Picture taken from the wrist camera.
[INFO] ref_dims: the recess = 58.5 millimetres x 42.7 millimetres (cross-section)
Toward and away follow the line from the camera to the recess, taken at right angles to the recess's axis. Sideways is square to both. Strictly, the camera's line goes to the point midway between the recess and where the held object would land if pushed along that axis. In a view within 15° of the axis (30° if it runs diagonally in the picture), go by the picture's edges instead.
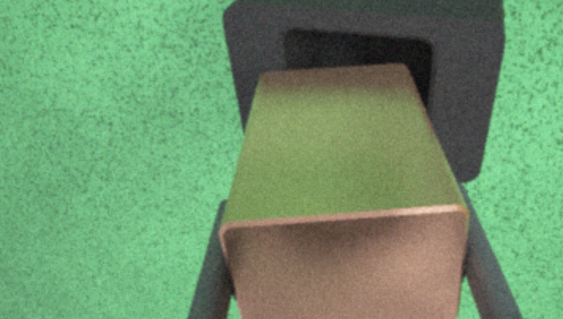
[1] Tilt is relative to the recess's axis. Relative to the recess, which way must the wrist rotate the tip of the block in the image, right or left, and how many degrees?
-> Right, 12 degrees
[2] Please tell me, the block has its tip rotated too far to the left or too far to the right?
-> Too far to the left.
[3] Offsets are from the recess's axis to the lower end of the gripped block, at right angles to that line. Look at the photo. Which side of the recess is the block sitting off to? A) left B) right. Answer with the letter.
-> A
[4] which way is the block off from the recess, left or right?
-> left
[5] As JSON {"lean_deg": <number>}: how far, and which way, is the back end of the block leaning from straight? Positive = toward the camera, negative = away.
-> {"lean_deg": 12}
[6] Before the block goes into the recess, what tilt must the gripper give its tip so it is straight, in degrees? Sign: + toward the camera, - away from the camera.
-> +12°
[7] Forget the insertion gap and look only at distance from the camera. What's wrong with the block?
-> Too far from the camera.
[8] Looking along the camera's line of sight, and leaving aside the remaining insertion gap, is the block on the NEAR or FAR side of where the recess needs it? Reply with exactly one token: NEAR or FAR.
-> FAR
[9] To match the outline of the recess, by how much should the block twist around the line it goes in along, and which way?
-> Clockwise, 2°.
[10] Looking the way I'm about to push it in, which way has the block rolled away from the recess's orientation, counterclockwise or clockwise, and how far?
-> Counterclockwise, 2°.
